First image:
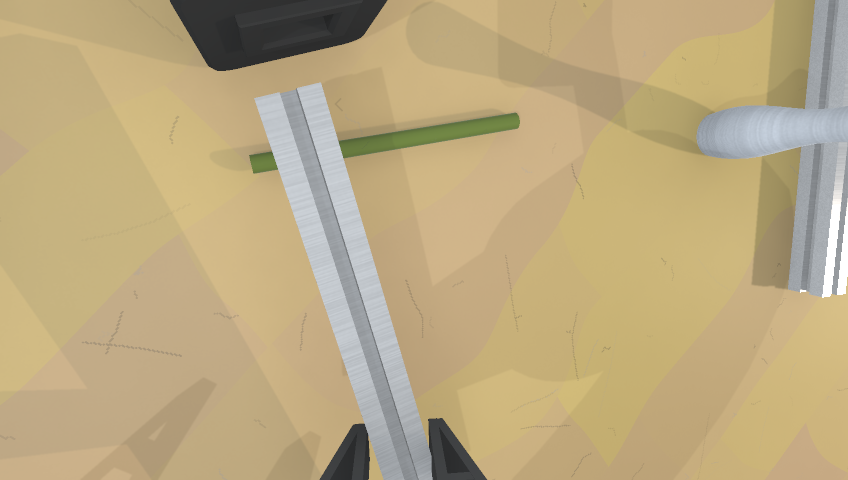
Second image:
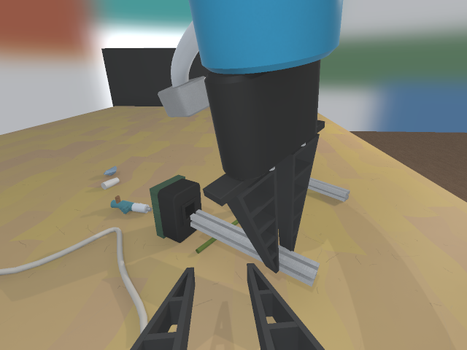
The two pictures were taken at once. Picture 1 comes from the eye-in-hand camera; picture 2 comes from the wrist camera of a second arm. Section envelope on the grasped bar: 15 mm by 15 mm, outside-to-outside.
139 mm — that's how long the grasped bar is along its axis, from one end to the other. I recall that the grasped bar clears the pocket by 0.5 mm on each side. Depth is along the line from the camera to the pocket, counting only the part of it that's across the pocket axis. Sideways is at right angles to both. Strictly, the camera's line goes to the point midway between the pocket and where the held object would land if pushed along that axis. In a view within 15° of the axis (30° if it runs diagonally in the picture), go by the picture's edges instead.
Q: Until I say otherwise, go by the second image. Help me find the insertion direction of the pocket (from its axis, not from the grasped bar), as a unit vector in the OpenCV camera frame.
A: [-0.85, -0.21, 0.48]

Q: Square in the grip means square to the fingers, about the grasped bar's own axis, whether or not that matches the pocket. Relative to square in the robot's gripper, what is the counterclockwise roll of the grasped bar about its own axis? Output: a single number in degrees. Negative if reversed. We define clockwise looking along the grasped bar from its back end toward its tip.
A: -14

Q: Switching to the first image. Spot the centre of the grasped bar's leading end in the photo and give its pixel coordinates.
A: (286, 92)

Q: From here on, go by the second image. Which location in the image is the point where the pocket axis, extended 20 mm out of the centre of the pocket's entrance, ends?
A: (204, 215)

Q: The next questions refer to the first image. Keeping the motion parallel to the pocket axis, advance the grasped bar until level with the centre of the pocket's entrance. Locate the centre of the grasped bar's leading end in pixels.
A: (269, 40)

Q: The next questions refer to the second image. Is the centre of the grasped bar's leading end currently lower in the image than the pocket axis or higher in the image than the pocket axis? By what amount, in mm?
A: Lower, 6 mm

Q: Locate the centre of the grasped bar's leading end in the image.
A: (194, 217)

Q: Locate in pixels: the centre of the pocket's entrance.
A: (190, 210)

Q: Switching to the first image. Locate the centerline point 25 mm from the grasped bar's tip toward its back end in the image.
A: (318, 193)

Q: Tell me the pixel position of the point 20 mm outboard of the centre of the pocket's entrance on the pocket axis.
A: (327, 117)

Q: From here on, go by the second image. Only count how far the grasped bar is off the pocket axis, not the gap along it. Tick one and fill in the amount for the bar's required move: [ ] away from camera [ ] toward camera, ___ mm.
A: Away from camera, 4 mm

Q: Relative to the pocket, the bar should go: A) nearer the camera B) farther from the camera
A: B

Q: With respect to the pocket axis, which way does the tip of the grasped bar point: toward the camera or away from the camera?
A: Toward

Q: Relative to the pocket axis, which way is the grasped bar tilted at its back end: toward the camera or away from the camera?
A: Away

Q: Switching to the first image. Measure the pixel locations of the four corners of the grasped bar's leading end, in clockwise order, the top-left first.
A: (254, 98), (320, 82), (314, 88), (255, 102)

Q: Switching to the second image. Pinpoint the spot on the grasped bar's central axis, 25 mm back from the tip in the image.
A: (212, 225)

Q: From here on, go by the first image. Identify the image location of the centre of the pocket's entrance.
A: (299, 32)

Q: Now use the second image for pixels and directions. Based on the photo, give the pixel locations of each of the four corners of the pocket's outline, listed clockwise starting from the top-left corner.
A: (185, 208), (194, 202), (195, 213), (186, 219)

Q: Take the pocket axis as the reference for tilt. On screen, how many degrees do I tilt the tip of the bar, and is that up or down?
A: 4°, down

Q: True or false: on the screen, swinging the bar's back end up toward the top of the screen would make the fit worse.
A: False

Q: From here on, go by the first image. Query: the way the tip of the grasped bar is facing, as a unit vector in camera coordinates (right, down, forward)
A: [-0.24, -0.93, -0.29]

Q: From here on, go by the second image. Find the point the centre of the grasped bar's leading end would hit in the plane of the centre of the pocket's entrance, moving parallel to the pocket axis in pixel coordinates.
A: (186, 214)
